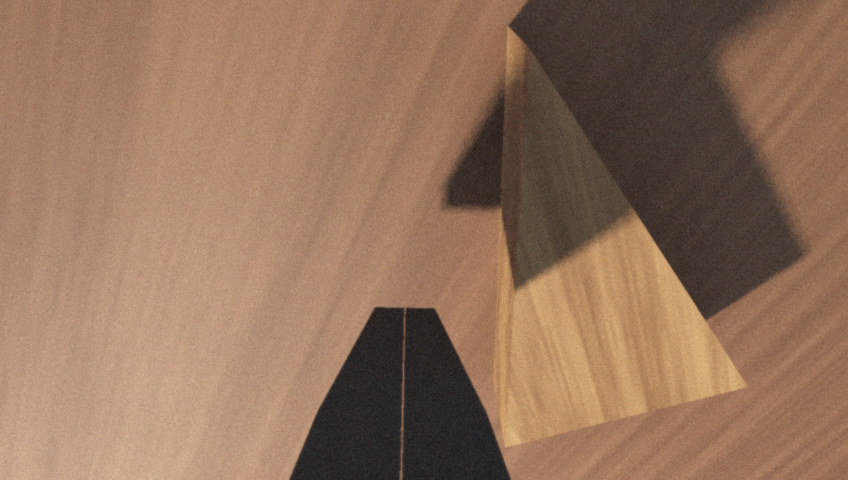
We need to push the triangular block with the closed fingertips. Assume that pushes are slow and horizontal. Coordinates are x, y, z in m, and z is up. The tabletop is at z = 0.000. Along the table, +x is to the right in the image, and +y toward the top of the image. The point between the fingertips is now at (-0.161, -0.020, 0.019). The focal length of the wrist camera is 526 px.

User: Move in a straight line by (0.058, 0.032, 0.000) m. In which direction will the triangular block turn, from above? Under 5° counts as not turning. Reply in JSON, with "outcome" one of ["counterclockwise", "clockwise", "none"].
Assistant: {"outcome": "clockwise"}
